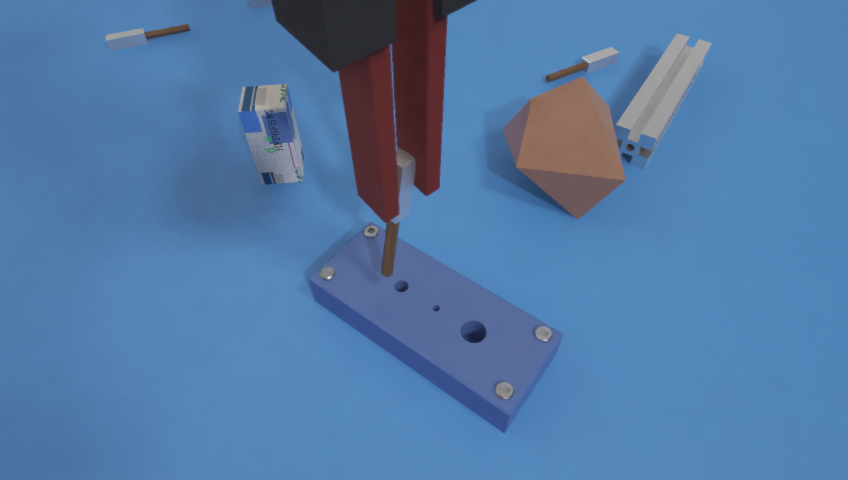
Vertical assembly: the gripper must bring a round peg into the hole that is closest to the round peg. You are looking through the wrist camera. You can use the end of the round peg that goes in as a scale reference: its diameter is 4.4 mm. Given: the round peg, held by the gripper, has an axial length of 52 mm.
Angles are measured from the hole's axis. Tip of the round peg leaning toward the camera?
Yes

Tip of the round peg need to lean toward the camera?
No

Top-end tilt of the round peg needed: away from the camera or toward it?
The top end needs tilting 7° toward the camera.

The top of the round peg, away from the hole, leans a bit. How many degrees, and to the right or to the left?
8° to the right

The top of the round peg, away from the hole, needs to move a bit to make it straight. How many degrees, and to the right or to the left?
8° to the left

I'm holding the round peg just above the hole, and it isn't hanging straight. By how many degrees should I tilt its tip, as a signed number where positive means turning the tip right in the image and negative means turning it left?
8°

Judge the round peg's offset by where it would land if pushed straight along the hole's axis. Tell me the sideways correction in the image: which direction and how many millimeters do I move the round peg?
Right, 5.0 mm

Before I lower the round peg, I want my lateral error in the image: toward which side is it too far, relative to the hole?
The left.

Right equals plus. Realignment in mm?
5.0 mm
